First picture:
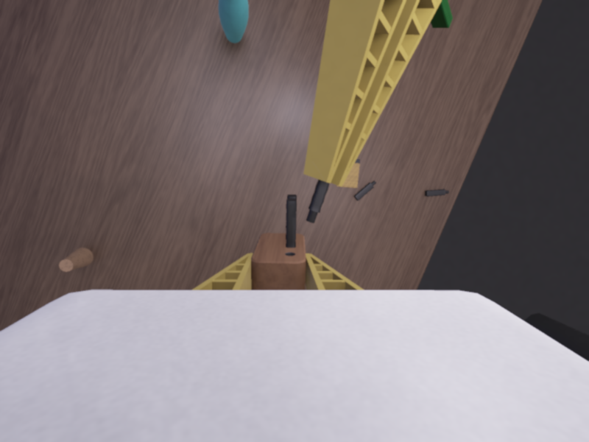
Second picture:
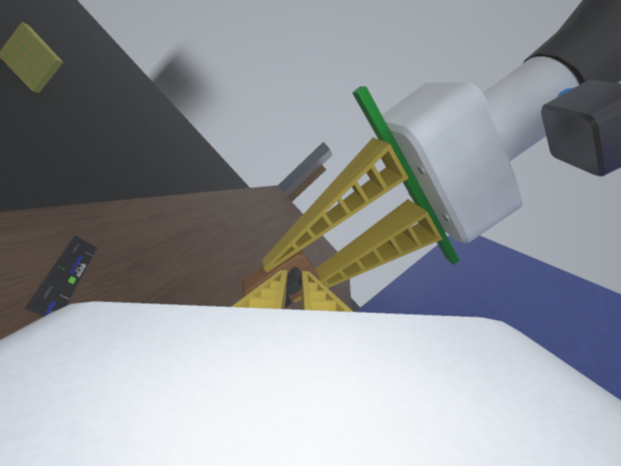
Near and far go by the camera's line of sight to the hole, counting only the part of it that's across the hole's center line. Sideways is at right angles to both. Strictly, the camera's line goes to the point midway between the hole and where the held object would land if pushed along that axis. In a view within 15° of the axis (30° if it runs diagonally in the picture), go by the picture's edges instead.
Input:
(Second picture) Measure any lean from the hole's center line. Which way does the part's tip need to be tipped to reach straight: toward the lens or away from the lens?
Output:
Toward the lens, by 16°.
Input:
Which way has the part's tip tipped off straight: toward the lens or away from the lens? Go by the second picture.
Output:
Away from the lens, by 16°.
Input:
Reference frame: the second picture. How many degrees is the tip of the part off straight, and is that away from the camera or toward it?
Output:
16°, away from the camera
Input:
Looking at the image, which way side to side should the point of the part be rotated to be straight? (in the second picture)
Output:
Left
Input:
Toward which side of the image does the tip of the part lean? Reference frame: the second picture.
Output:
Right
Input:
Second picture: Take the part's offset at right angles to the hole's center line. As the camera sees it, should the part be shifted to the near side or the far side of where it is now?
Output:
the far side
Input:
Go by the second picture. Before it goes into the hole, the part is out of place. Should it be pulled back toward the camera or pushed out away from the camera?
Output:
Pushed out
